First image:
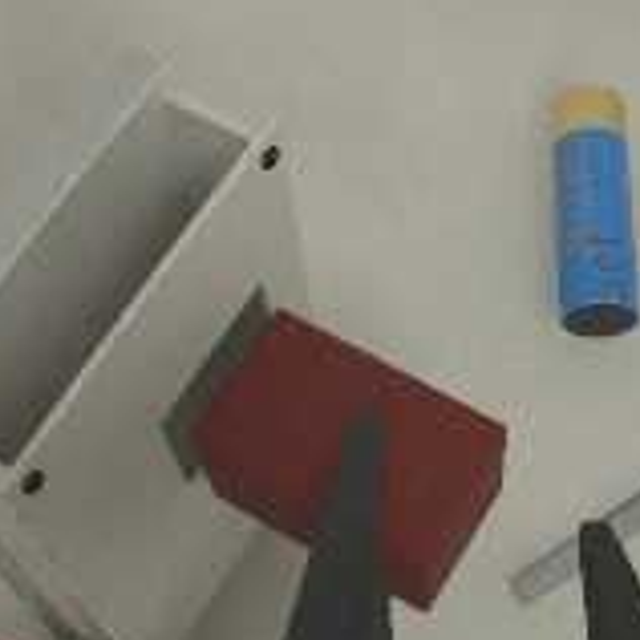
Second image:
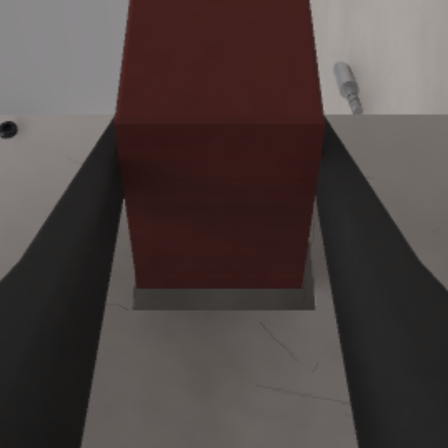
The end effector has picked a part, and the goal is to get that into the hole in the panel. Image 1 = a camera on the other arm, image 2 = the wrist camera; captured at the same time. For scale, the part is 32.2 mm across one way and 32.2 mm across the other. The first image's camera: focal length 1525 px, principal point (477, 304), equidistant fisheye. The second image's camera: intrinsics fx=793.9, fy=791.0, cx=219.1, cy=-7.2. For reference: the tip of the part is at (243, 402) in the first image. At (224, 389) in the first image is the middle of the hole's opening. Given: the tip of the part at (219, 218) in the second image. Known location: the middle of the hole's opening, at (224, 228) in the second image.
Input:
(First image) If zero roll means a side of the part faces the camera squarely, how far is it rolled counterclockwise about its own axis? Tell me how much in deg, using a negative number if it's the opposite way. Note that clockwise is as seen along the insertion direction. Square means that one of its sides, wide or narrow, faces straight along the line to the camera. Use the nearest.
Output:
-18
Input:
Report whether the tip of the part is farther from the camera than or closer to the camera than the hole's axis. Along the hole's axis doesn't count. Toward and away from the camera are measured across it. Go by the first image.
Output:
Closer
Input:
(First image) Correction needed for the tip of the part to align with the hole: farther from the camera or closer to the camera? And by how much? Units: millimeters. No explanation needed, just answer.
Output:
1.2 mm farther
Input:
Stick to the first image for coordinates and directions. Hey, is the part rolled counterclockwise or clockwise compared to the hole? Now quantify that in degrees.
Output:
0°
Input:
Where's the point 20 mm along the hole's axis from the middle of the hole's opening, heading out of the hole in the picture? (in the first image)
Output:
(306, 434)
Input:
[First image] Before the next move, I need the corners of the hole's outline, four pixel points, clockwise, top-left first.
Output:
(262, 278), (281, 359), (190, 492), (160, 424)
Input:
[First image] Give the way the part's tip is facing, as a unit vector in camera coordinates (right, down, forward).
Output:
[-0.87, -0.44, 0.22]
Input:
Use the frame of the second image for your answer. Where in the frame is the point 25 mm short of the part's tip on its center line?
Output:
(219, 146)
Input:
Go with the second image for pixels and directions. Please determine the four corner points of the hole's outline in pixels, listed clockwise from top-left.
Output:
(145, 158), (302, 158), (316, 310), (132, 310)
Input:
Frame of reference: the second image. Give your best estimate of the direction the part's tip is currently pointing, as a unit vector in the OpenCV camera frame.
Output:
[0.00, 0.74, 0.67]
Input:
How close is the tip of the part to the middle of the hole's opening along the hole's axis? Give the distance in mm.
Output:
5.4 mm
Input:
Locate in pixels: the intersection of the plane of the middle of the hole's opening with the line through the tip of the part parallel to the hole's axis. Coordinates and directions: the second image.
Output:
(219, 232)
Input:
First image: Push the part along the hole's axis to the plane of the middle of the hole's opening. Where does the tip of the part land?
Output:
(221, 391)
